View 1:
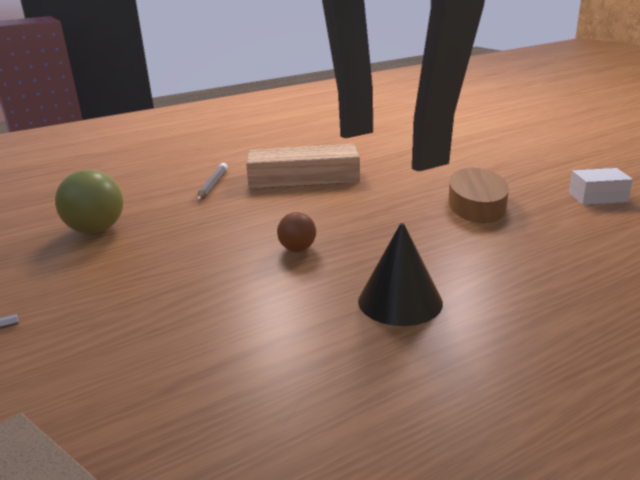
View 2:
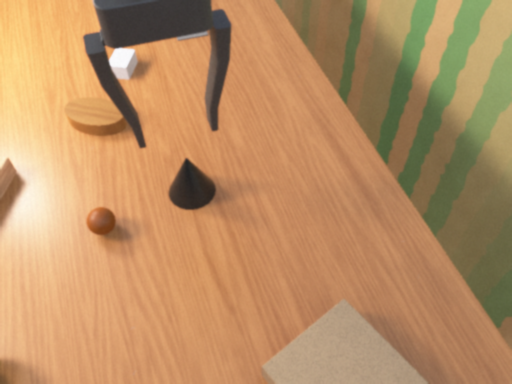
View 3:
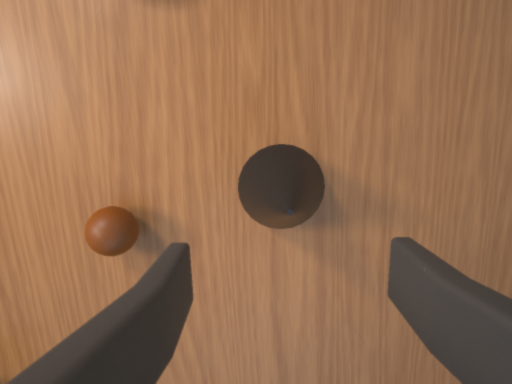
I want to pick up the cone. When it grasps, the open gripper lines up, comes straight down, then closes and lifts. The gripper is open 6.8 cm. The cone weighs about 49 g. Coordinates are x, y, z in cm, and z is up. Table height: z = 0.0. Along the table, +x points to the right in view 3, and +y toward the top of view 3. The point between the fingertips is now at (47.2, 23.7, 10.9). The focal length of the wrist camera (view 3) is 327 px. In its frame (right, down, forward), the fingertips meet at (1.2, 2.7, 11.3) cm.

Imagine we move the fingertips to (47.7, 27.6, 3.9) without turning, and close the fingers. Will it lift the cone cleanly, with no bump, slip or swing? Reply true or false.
false

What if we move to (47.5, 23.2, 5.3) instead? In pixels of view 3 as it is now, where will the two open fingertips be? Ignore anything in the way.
(219, 231) and (351, 228)

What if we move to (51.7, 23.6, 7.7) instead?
(308, 240) and (463, 236)
